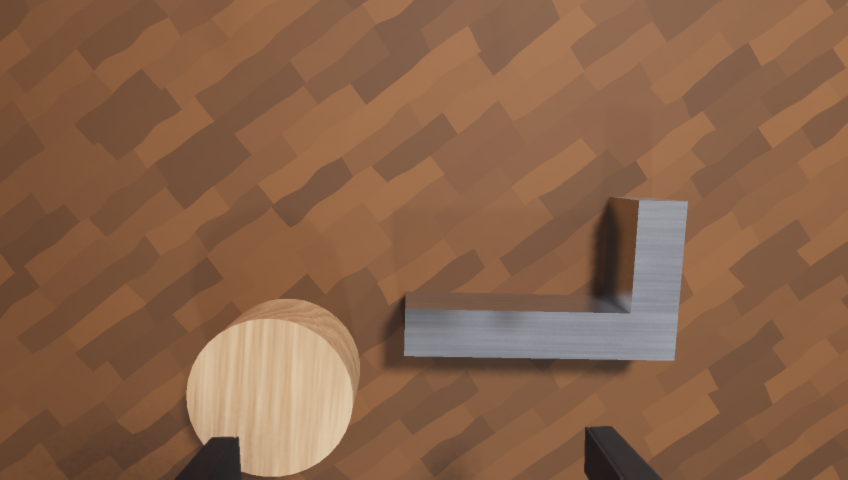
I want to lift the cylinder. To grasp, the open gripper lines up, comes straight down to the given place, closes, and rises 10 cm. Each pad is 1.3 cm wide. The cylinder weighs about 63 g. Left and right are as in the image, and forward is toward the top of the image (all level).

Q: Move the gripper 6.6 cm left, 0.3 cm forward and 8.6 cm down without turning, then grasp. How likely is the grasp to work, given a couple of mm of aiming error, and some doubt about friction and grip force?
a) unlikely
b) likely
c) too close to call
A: b

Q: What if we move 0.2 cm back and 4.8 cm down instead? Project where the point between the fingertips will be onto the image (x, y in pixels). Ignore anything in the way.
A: (412, 389)
